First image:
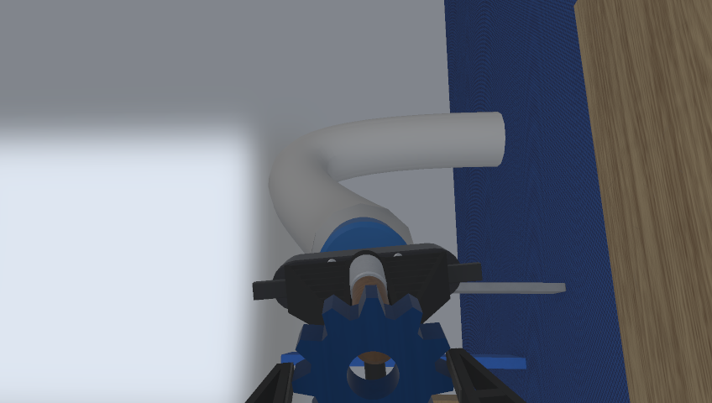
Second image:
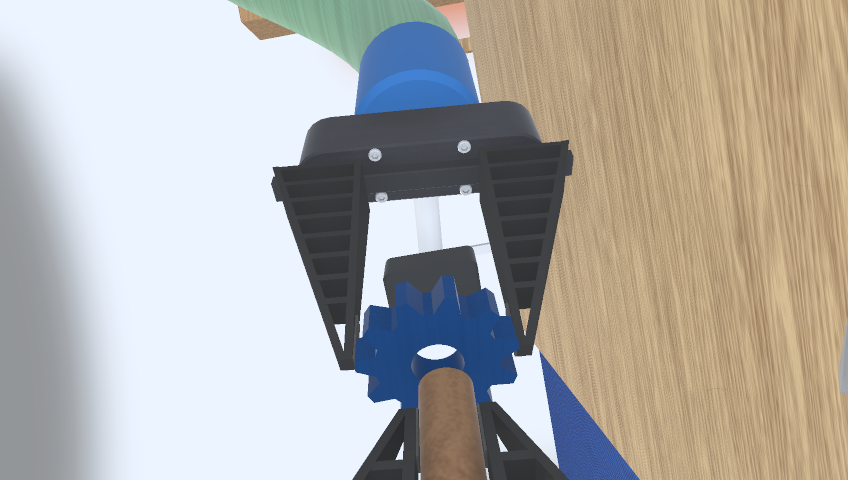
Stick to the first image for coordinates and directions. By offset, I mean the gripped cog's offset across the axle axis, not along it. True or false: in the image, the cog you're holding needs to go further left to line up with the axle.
False
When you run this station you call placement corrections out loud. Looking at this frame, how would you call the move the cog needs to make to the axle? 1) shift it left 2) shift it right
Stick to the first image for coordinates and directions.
2
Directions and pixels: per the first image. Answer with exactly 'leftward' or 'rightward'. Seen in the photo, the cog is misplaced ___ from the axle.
leftward
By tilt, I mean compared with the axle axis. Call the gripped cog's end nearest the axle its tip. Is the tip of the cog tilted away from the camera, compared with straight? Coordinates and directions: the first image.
No
